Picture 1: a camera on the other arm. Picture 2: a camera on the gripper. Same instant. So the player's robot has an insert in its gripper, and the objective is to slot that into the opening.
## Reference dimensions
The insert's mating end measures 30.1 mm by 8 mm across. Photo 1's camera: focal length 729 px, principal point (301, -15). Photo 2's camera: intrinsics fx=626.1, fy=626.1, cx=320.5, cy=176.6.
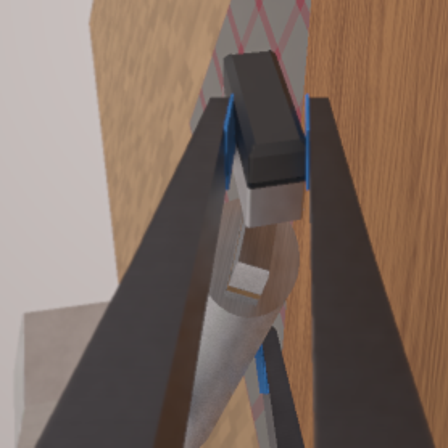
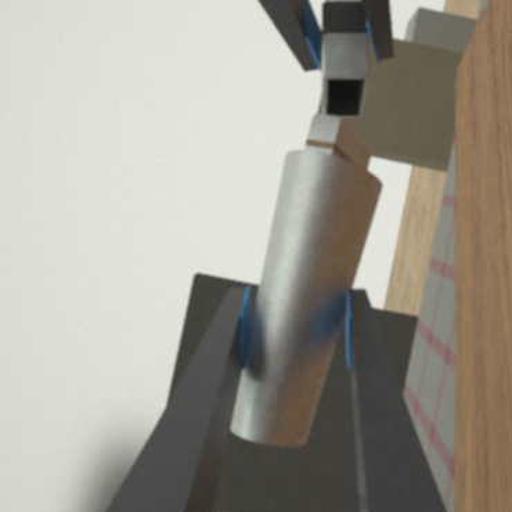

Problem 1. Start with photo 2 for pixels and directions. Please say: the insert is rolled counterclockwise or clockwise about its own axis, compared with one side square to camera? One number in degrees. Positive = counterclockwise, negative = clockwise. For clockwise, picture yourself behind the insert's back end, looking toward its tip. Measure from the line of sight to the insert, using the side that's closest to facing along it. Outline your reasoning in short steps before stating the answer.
Across its tip, its midline runs from (332, 132) to (357, 135)
Square to the camera, that would run from (331, 130) to (357, 137)
So it's rolled about 23° counterclockwise
So: 23
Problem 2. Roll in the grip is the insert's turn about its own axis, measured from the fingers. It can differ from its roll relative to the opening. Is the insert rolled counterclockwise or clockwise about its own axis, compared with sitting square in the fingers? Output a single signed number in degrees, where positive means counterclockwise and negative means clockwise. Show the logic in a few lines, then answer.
Across its tip, its midline runs from (332, 132) to (357, 135)
Square in the fingers, that would run from (331, 130) to (357, 136)
So it's rolled about 20° counterclockwise
So: 20
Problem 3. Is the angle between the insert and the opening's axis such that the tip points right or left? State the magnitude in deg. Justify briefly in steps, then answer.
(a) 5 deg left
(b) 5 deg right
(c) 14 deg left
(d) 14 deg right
Tip at (344, 133)
50 mm back along its center line: (301, 307)
If it were straight, that would be at (346, 312)
The difference has a component of 45.2 px left
At about 3.73 px/mm, that's 45.2 / 3.73 = 12.1 mm
Its back end leans asin(12.1 / 50) = 14° that way, so its tip points right
So: d
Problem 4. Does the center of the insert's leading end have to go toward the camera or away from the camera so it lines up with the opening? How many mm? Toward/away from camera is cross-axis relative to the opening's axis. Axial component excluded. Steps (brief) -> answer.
Photo 2: tip at (344, 133), opening at (344, 99)
Photo 1: tip at (262, 221), opening at (260, 168)
Let g be the gap along the axis, d the offset away from photo 2's camera, and s the offset to the right in photo 2
s ≈ 0.0 mm
In photo 2 it looks 9.8 mm out along the axis: 0.94 g + 0.34 d = 9.8
In photo 1 it looks 12.8 mm out along the axis: 0.69 g - 0.71 d - 0.14 s = 12.8
Solving: g = 12.5 mm, d = -5.8 mm
So: away, 5.8 mm
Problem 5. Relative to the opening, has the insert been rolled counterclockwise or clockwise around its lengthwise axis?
counterclockwise
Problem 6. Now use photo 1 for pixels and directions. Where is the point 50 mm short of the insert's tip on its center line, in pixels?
(213, 342)
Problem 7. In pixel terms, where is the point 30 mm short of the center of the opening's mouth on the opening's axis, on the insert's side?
(256, 247)
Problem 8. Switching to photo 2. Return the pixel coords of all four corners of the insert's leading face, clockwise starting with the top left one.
(315, 113), (341, 116), (370, 151), (347, 148)
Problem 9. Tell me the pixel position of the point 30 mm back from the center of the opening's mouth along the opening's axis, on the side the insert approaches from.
(345, 197)
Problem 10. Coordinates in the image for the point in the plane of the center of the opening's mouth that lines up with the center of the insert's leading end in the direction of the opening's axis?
(344, 92)
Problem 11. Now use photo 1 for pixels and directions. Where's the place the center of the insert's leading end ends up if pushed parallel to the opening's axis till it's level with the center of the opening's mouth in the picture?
(264, 185)
